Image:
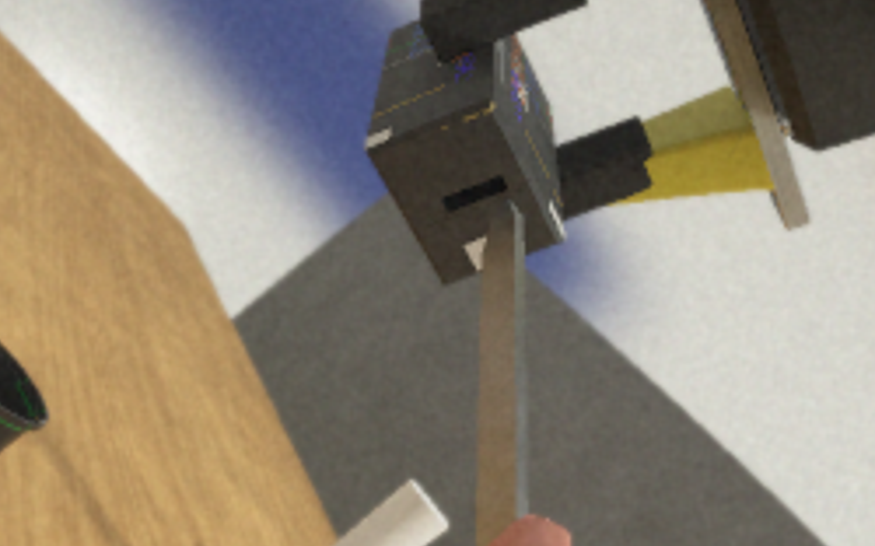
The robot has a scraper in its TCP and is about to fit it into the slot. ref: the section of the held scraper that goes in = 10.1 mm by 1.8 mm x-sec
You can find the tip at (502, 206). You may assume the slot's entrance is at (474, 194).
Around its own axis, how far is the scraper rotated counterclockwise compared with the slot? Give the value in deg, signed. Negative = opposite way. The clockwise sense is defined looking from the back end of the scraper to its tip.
35
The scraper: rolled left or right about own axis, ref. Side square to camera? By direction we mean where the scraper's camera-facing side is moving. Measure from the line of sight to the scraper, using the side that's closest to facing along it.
Right
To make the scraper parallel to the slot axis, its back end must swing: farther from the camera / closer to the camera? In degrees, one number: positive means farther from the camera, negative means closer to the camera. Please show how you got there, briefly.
Tip at (502, 206)
50 mm back along its center line: (501, 425)
If it were straight, that would be at (505, 376)
The difference has a component of 52.0 px farther from the camera
At about 5.77 px/mm, that's 52.0 / 5.77 = 9.0 mm
Its back end leans asin(9.0 / 50) = 10° that way, so its tip points closer to the camera
Final answer: -10
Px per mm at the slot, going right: 5.8
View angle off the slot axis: 27 degrees
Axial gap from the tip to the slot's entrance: 8.5 mm
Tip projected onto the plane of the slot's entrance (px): (502, 184)
